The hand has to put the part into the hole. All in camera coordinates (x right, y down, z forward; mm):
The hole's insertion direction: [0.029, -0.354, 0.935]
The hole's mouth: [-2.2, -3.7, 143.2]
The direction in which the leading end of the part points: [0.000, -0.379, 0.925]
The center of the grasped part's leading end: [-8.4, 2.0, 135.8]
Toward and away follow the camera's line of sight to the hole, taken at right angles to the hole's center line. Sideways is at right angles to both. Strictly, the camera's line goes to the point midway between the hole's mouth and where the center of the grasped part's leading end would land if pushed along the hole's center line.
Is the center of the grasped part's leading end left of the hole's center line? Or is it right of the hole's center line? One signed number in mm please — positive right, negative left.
-5.4
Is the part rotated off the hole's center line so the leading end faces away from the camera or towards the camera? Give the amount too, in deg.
Towards, 1°
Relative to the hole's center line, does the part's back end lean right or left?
Right
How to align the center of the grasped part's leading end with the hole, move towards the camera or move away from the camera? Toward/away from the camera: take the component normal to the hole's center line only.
Towards
